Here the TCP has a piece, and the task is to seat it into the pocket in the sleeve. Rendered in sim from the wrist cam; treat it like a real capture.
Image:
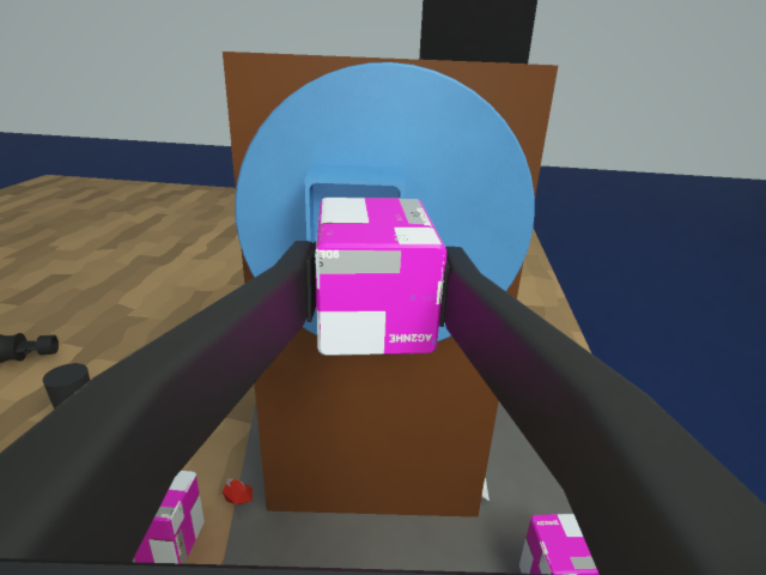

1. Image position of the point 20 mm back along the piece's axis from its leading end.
(374, 269)

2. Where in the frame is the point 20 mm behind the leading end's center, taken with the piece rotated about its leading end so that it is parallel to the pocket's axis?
(368, 269)

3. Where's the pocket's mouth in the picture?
(354, 228)

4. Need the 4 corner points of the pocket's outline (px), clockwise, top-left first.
(308, 182), (400, 186), (396, 269), (311, 266)

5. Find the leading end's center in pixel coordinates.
(369, 245)

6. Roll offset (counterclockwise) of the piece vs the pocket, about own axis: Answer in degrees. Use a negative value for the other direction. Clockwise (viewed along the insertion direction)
0

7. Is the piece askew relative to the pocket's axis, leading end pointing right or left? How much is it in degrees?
5° left

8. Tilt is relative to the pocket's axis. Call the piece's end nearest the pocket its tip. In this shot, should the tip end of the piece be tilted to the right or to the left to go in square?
It should be tilted to the right.

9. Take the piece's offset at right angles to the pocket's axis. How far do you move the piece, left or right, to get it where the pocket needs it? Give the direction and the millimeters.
6 mm left

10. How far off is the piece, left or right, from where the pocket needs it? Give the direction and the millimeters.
6 mm right

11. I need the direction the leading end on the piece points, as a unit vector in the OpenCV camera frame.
[-0.09, -0.45, 0.89]

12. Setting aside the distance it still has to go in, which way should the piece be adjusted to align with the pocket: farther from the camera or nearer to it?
Farther

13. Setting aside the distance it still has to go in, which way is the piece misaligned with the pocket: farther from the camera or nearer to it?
Nearer

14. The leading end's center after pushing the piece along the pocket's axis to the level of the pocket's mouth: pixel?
(371, 220)
